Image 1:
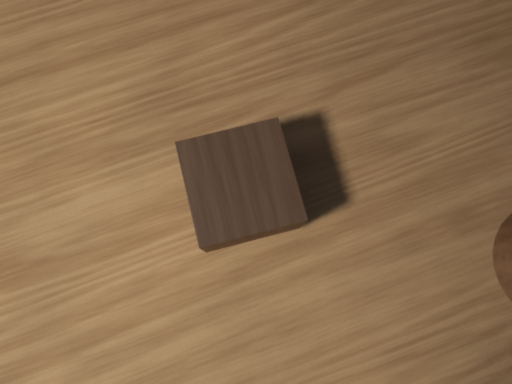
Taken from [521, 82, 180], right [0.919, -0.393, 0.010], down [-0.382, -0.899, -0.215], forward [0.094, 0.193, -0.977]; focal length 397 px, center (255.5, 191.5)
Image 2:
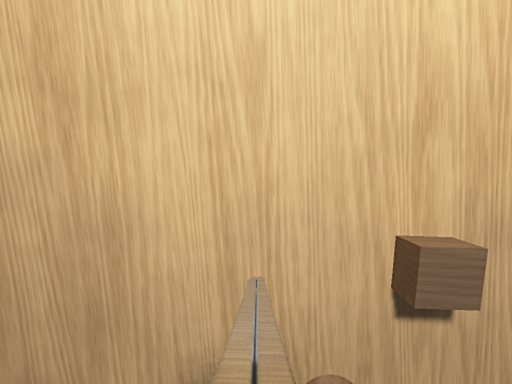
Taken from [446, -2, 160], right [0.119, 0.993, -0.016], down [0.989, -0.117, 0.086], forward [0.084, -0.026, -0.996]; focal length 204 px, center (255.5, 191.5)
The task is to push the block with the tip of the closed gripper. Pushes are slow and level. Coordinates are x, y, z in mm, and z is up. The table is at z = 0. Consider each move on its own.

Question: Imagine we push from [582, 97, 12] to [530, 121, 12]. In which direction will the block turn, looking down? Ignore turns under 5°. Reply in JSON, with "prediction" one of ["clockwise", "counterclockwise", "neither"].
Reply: {"prediction": "neither"}

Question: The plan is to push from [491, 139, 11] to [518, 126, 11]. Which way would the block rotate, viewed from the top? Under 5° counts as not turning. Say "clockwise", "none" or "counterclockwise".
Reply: none

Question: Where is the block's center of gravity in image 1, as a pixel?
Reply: [240, 187]

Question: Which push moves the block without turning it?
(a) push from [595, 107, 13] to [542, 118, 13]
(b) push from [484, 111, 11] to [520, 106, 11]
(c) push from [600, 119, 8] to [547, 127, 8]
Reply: (a)

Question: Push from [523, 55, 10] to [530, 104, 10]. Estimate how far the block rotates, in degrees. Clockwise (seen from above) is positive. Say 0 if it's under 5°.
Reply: 0
